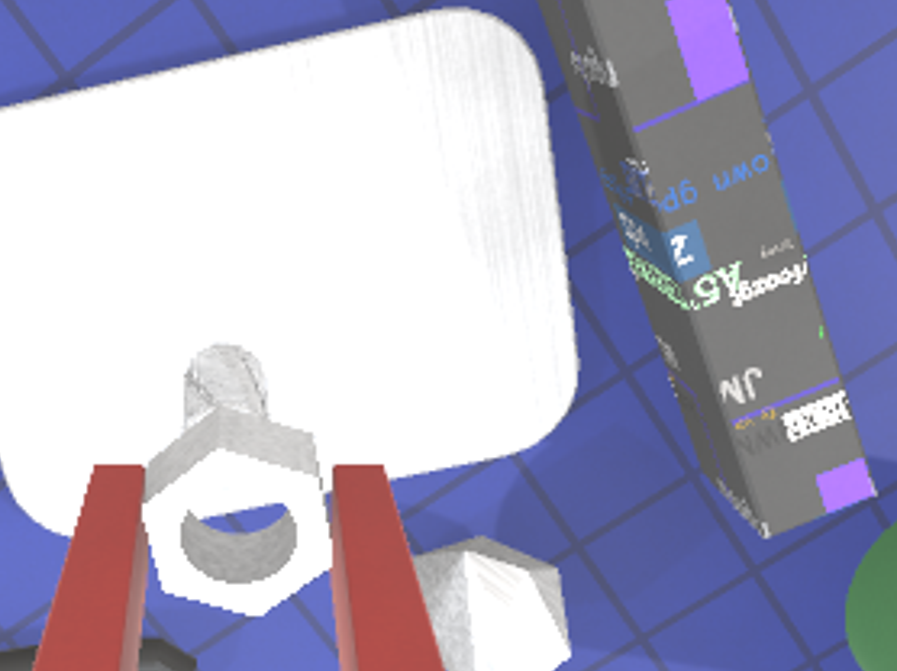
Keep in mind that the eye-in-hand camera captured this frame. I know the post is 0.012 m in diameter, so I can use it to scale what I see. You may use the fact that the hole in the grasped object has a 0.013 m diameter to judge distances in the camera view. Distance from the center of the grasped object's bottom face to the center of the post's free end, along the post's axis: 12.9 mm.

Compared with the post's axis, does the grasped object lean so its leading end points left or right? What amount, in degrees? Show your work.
Leading end at [238, 487]
10 mm back along its center line: [238, 535]
If it were straight, that would be at [240, 523]
The difference has a component of 2.6 px left
At about 9.22 px/mm, that's 2.6 / 9.22 = 0.3 mm
Its rear end leans asin(0.3 / 10) = 2° that way, so its leading end points right
=> 2° right
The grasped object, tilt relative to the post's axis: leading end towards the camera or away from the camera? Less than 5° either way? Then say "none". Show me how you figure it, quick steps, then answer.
If it were straight, the grasped object would be seen about 23° from end-on
It's seen about 31° from end-on
Its rear end leans 31 - 23 = 8° away from the camera, so its leading end points towards the camera
=> towards
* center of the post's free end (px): [226, 448]
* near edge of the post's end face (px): [224, 404]
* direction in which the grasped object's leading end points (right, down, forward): [0.00, -0.49, 0.87]
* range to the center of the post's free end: 16.2 cm
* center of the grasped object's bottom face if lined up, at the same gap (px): [228, 488]
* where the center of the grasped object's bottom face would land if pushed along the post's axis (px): [236, 446]
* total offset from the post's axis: 1.2 mm
